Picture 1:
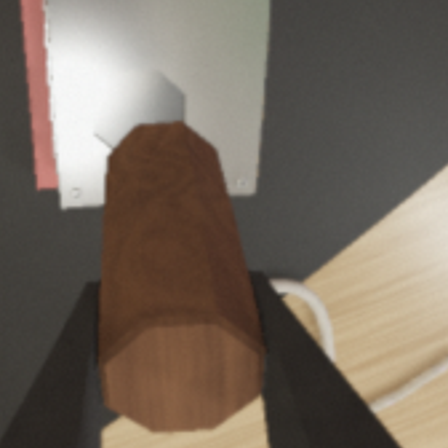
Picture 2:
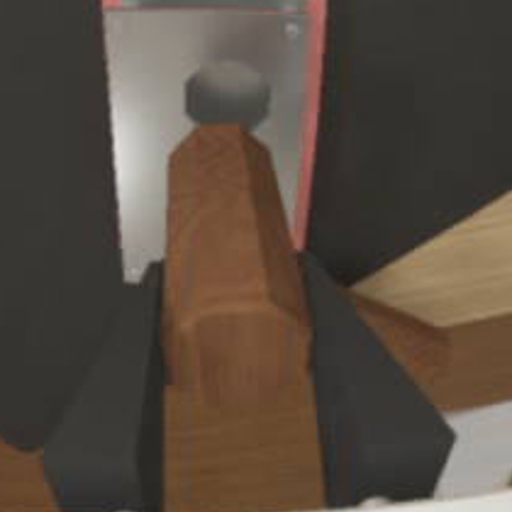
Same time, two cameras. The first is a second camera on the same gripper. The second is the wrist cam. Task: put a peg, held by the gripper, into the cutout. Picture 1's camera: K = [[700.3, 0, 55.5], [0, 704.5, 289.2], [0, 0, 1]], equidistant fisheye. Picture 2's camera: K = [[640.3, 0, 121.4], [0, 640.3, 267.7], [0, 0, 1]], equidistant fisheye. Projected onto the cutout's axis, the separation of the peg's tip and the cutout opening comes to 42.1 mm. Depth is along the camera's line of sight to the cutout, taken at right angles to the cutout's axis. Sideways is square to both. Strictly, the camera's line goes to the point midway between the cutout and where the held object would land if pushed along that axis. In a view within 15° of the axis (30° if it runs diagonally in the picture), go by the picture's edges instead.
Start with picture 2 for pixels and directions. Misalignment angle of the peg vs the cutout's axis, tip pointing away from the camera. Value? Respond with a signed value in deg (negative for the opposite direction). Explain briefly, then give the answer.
If it were straight, the peg would be seen about 29° from end-on
It's seen about 29° from end-on
Its back end leans 29 - 29 = 0°
Answer: 0
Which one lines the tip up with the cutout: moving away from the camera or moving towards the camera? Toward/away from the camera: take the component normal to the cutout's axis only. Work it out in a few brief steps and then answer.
Picture 2: tip at (219, 168), cutout at (226, 101)
Picture 1: tip at (162, 170), cutout at (139, 115)
Let g be the gap along the axis, d the offset away from picture 2's camera, and s the offset to the right in picture 2
s ≈ 1.1 mm
In picture 2 it looks 19.3 mm out along the axis: 0.39 g + 0.92 d - 0.01 s = 19.3
In picture 1 it looks 15.7 mm out along the axis: 0.44 g - 0.8 d - 0.4 s = 15.7
Solving: g = 42.3 mm, d = 3.1 mm
Answer: Towards
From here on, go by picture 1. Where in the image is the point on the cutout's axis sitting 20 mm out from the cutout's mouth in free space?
(150, 143)
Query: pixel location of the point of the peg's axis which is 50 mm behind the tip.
(174, 289)
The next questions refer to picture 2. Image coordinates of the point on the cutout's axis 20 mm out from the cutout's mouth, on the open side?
(222, 126)
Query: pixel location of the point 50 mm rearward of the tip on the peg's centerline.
(230, 277)
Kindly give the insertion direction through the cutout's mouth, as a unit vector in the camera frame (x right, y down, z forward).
[0.20, -0.61, 0.77]
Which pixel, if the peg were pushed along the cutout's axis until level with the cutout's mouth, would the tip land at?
(228, 109)
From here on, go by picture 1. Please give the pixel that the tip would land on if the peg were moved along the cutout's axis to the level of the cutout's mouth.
(137, 106)
